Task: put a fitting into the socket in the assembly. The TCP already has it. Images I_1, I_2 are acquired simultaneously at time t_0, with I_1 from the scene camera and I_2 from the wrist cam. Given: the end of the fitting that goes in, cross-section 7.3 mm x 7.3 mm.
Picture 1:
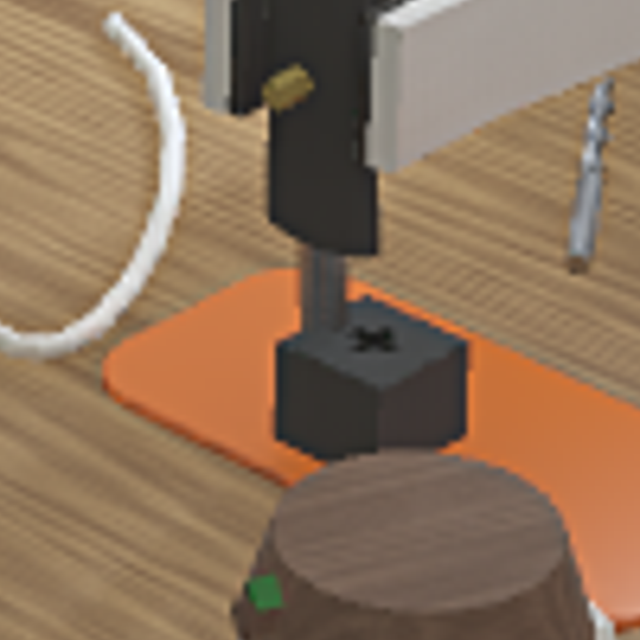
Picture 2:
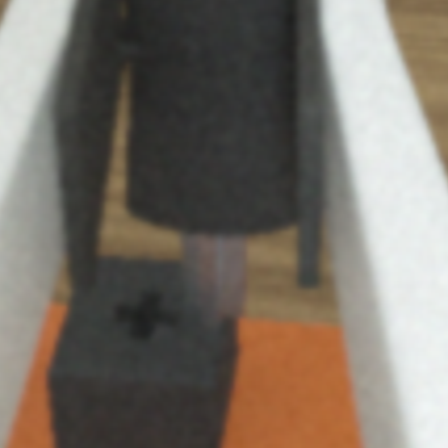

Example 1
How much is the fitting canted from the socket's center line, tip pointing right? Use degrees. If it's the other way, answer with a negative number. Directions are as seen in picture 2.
-0.5
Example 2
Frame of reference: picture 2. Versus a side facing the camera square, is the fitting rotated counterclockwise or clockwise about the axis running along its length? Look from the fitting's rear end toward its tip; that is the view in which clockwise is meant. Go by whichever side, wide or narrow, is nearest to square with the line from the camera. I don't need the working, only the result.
Clockwise
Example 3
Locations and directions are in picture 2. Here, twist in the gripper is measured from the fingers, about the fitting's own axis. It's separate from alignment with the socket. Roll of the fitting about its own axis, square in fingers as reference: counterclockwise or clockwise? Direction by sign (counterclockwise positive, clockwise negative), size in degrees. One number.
-7.3
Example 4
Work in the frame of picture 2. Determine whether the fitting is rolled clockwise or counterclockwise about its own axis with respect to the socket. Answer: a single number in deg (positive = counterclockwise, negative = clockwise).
-0.8
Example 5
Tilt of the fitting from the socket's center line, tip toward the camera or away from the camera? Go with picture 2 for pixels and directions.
Toward
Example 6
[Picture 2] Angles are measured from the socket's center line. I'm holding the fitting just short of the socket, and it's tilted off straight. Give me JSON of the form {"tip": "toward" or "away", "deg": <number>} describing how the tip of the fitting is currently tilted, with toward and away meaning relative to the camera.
{"tip": "toward", "deg": 2.9}
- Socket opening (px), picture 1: (372, 339)
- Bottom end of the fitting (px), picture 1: (323, 321)
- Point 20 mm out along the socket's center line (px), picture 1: (377, 213)
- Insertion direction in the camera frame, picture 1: [-0.02, 0.91, 0.42]
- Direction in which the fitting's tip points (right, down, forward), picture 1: [0.01, 0.89, 0.45]
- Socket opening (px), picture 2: (145, 314)
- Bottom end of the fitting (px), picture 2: (214, 309)
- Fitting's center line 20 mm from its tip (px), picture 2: (212, 174)
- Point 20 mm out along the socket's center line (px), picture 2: (138, 185)
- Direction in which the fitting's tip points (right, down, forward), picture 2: [-0.03, 0.89, 0.46]
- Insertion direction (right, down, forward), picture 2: [-0.03, 0.86, 0.50]
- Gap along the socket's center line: 0.3 mm
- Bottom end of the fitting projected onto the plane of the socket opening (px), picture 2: (214, 311)
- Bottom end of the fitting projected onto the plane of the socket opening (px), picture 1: (323, 323)
